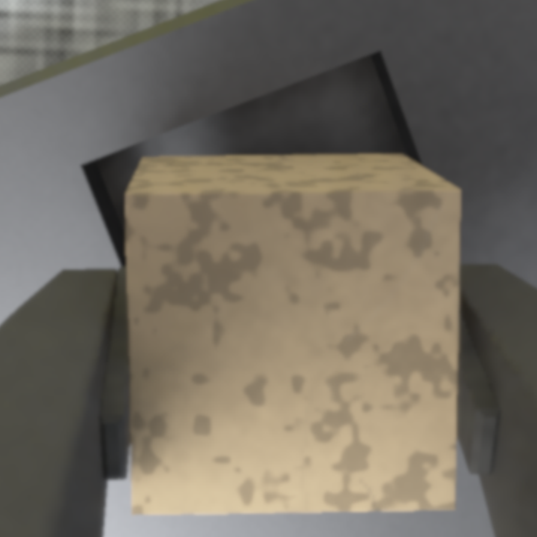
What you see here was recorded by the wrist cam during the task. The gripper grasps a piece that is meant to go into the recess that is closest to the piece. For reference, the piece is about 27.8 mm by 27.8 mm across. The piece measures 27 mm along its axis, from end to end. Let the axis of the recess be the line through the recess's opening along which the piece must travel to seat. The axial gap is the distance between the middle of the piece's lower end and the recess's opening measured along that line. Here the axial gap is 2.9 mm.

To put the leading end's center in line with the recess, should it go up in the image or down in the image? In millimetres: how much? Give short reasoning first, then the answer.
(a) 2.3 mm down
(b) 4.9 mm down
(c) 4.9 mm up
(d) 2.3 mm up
Leading end at [272, 282], recess at [285, 255]
Gap along the axis ≈ 2.9 mm
Pushed straight in, it lands at [271, 276]
Its miss has a component of 20.3 px down in the image
Scale that way ≈ 8.8 px/mm
Offset = 20.3 / 8.8 = 2.3 mm
=> d
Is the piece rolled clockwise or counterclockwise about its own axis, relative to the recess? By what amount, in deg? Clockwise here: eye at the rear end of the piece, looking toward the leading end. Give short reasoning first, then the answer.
Across its leading end, its midline runs from [145, 283] to [400, 280]
Matched to the recess, that would run from [153, 327] to [392, 236]
So it's rolled about 20° clockwise
=> clockwise, 20 deg
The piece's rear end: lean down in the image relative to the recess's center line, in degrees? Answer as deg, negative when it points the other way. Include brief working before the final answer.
Leading end at [272, 282]
20 mm back along its center line: [287, 332]
If it were straight, that would be at [280, 331]
The difference has a component of 0.6 px down in the image
At about 10.74 px/mm, that's 0.6 / 10.74 = 0.1 mm
Its rear end leans asin(0.1 / 20) = 0° that way
=> 0
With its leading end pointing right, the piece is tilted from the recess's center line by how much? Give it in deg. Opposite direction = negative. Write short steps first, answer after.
Leading end at [272, 282]
20 mm back along its center line: [287, 332]
If it were straight, that would be at [280, 331]
The difference has a component of 6.8 px right
At about 11.02 px/mm, that's 6.8 / 11.02 = 0.6 mm
Its rear end leans asin(0.6 / 20) = 2° that way, so its leading end points left
=> -2
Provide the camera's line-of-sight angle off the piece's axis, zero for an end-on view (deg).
14 deg
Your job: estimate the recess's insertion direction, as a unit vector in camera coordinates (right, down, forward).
[0.02, -0.12, 0.99]
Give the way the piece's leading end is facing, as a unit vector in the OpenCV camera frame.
[-0.02, -0.12, 0.99]
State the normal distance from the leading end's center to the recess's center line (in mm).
2.8 mm
